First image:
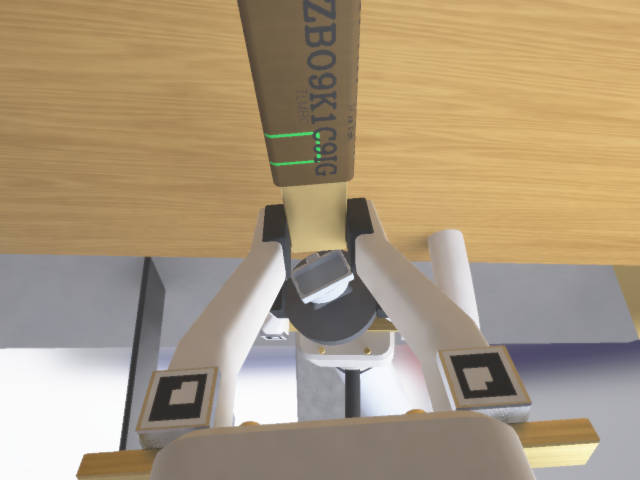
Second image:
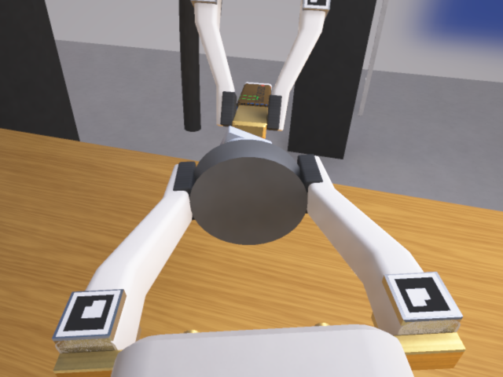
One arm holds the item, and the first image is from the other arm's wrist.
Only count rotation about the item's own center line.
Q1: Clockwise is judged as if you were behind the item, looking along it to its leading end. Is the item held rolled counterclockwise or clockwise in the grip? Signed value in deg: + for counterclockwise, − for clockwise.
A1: -27
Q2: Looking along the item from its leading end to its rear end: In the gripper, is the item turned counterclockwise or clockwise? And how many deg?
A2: Counterclockwise, 27°
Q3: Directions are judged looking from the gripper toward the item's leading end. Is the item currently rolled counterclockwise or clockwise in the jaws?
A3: Clockwise
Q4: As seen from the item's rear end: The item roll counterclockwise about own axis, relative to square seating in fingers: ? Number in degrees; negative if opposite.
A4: -27
